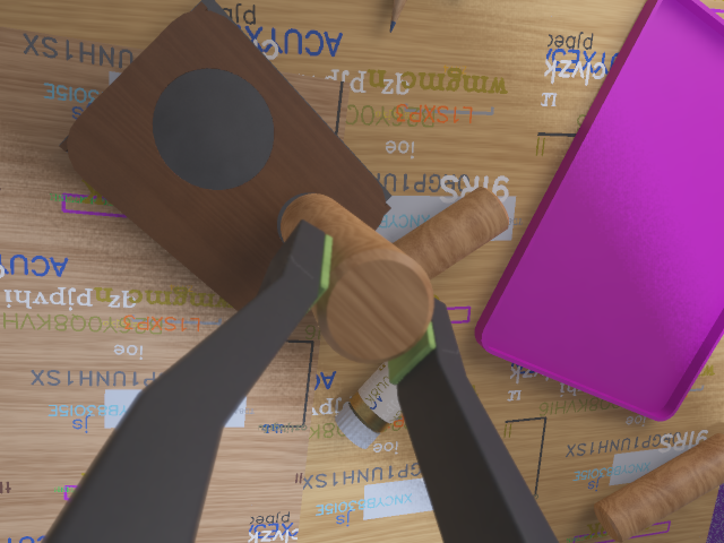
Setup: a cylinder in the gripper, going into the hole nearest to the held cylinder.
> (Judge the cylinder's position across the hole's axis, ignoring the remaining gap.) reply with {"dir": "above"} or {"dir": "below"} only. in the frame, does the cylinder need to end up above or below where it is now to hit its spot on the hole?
{"dir": "below"}
